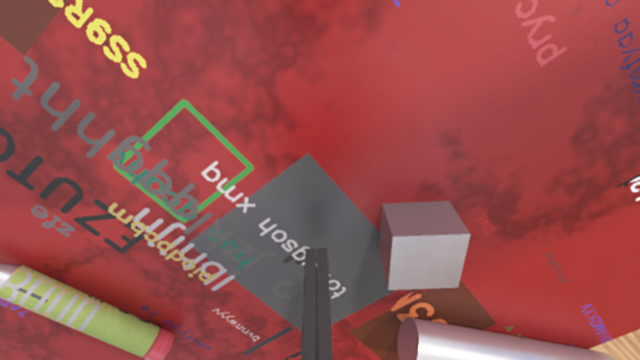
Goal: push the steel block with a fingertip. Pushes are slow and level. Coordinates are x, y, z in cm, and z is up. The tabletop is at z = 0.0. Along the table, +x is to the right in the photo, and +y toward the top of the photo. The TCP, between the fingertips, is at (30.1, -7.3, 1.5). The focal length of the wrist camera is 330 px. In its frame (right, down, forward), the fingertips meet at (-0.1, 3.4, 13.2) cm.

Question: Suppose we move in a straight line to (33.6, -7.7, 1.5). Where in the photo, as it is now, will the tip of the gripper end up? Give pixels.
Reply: (401, 271)

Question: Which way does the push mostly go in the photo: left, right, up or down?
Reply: right

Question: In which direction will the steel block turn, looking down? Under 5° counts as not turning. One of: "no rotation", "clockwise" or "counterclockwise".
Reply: counterclockwise

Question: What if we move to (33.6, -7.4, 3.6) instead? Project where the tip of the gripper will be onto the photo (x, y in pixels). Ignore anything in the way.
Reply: (416, 309)

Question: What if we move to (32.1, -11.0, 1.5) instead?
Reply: (360, 325)
